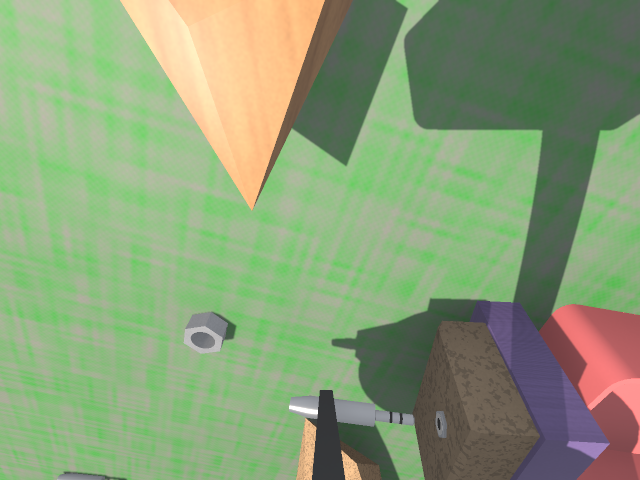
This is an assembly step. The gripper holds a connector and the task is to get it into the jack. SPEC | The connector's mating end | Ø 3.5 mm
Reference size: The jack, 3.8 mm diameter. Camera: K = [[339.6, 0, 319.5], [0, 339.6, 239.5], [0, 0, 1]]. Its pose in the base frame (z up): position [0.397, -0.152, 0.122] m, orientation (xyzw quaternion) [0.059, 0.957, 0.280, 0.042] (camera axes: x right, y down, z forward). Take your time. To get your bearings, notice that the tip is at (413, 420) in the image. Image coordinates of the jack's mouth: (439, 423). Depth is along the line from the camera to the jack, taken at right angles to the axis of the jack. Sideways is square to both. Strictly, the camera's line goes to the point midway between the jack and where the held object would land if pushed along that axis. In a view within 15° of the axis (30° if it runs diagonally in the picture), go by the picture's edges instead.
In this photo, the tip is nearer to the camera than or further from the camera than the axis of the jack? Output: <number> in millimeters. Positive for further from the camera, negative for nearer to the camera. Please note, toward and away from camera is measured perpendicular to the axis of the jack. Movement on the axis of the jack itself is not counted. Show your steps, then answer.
Tip at (413, 420), jack at (439, 423)
Gap along the axis ≈ 9.2 mm
Pushed straight in, it lands at (439, 421)
Its miss has a component of 1.2 px nearer to the camera
Scale that way ≈ 0.86 px/mm
Offset = 1.2 / 0.86 = 1.4 mm
Final answer: -1.4
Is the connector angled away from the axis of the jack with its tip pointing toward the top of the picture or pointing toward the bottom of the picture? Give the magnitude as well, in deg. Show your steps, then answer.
Tip at (413, 420)
30 mm back along its center line: (329, 409)
If it were straight, that would be at (329, 415)
The difference has a component of 6.1 px toward the top of the picture
At about 3.12 px/mm, that's 6.1 / 3.12 = 2.0 mm
Its tail end leans asin(2.0 / 30) = 4° that way, so its tip points toward the bottom of the picture
Final answer: 4° down
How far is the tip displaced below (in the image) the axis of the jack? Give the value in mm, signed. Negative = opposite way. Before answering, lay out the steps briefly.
Tip at (413, 420), jack at (439, 423)
Gap along the axis ≈ 9.2 mm
Pushed straight in, it lands at (439, 421)
Its miss has a component of 2.3 px toward the top of the picture
Scale that way ≈ 3.21 px/mm
Offset = 2.3 / 3.21 = 0.7 mm
Final answer: -0.7
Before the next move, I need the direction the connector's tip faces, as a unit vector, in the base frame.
[-0.98, 0.18, 0.06]
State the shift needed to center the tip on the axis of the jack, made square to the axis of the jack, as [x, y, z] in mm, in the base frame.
[0.2, 1.5, 0.0]
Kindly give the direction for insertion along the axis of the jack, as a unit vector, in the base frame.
[-0.99, 0.16, 0.00]
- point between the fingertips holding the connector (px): (325, 401)
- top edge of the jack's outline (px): (438, 417)
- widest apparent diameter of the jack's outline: 12 px
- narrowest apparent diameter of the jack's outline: 3 px
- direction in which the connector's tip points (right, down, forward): [0.99, 0.10, -0.07]
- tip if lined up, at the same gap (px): (413, 422)
